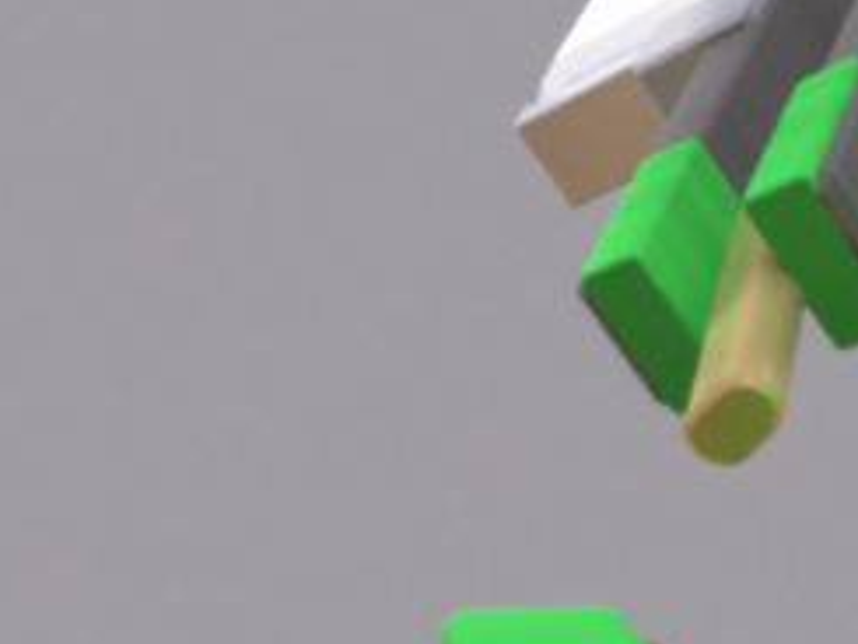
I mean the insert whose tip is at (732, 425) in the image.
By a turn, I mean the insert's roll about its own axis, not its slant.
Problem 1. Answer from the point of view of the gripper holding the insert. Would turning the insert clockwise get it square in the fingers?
No
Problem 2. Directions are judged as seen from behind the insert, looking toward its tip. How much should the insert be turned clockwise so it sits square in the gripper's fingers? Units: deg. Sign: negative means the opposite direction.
-21
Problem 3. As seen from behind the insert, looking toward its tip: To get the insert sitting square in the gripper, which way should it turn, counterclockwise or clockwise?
Counterclockwise
